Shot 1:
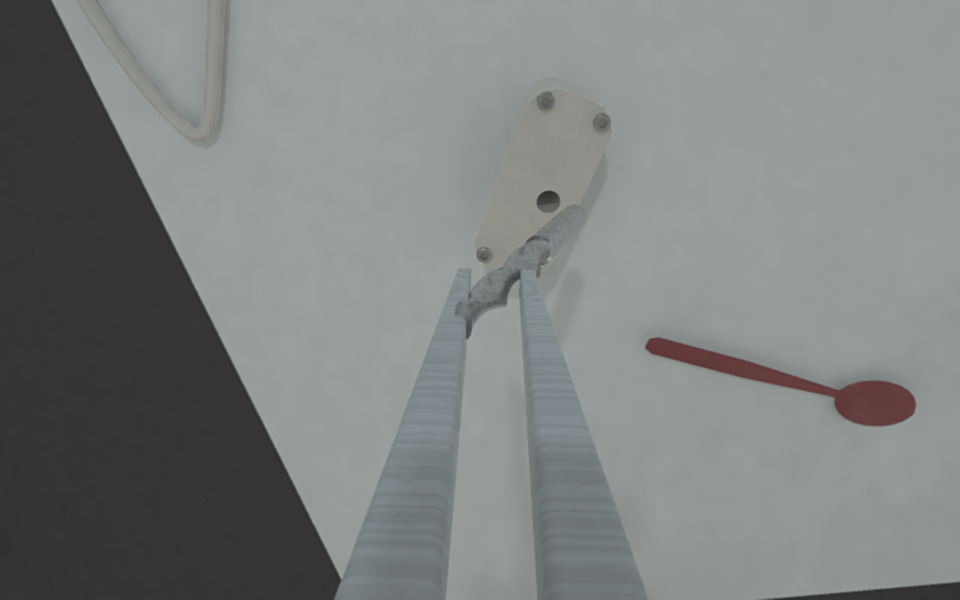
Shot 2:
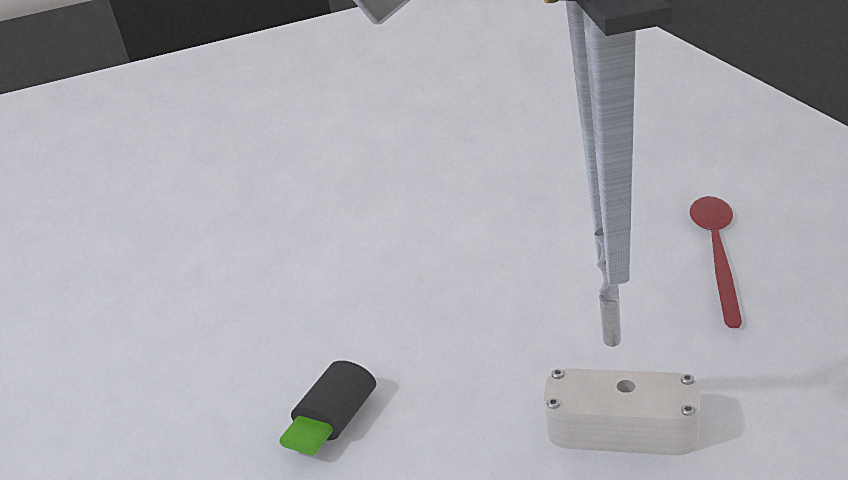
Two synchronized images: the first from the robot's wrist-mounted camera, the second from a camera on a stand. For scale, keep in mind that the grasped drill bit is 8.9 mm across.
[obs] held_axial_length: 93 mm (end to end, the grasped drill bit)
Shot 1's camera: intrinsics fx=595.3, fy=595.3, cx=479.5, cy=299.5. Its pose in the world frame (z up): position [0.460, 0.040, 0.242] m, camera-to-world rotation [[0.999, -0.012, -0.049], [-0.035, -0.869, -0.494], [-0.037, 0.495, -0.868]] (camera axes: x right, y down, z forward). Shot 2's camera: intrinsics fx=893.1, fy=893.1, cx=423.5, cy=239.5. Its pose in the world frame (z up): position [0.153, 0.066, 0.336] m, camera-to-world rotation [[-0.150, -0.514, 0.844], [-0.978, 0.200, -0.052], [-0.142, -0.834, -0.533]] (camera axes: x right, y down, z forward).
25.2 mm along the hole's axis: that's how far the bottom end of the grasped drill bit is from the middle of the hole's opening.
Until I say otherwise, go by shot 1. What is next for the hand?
Tilt the grasped drill bit's tail end 18 deg right and 12 deg to the far side, pivoting on its leading end. Shift the grasped drill bit 8.1 mm left and 2.0 mm to the far side. Then push it straight in.
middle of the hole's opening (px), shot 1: (548, 201)
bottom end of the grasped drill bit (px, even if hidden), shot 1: (575, 216)
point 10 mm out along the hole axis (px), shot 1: (550, 211)
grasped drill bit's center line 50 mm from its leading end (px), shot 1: (528, 260)
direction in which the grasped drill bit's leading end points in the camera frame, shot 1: [0.39, -0.36, 0.85]
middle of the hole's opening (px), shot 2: (626, 386)
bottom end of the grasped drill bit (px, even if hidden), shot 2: (612, 339)
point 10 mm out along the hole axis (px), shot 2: (625, 371)
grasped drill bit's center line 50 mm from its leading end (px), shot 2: (608, 285)
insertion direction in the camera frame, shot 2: [0.14, 0.83, 0.53]
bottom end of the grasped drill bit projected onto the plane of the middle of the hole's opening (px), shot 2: (613, 378)
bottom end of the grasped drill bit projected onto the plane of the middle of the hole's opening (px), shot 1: (568, 191)
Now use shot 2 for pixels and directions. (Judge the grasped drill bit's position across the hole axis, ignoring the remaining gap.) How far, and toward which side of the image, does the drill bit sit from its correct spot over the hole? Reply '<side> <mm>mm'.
left 6.0mm
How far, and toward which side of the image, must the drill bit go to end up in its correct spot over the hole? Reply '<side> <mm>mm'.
right 6.0mm
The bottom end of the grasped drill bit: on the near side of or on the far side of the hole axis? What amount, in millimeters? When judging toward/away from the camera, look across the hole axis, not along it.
far side, 5.9 mm
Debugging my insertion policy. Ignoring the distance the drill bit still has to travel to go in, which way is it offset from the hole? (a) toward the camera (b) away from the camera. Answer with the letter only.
b
